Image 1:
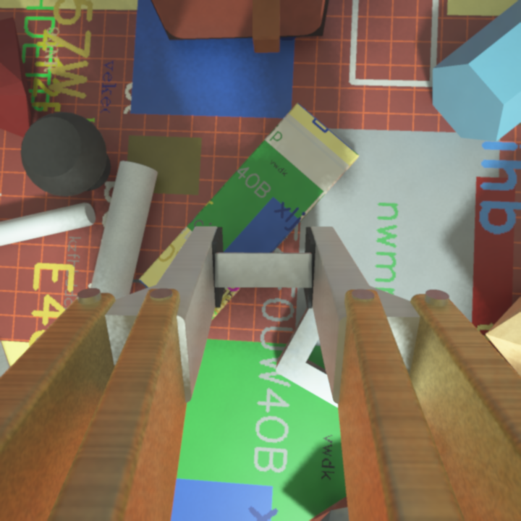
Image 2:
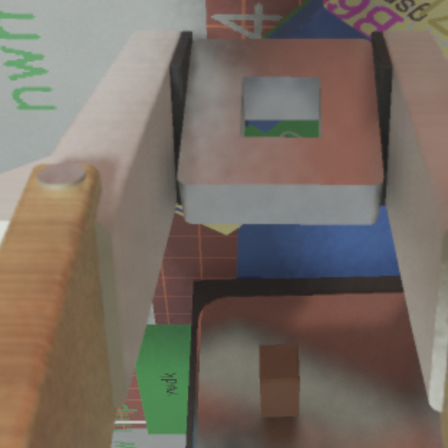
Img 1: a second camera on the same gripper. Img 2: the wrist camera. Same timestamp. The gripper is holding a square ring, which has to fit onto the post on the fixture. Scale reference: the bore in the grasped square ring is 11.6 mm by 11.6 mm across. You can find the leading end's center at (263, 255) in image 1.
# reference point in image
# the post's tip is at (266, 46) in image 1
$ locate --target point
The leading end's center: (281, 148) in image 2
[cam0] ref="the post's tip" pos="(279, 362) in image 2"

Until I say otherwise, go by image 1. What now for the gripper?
Shift the square ring 4.6 mm to the near side. Then push it straight on.
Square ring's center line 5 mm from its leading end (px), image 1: (263, 271)
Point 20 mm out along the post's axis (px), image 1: (266, 108)
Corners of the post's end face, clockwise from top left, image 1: (254, 39), (277, 39), (277, 52), (256, 52)
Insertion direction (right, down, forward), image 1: [0.00, -1.00, 0.04]
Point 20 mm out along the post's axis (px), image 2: (278, 316)
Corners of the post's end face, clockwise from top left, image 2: (262, 346), (295, 345), (296, 378), (262, 379)
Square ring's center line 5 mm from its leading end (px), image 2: (281, 127)
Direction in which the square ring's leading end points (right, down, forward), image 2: [0.01, 0.66, 0.75]
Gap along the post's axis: 65.7 mm
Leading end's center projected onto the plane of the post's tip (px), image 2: (282, 341)
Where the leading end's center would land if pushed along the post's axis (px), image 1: (264, 54)
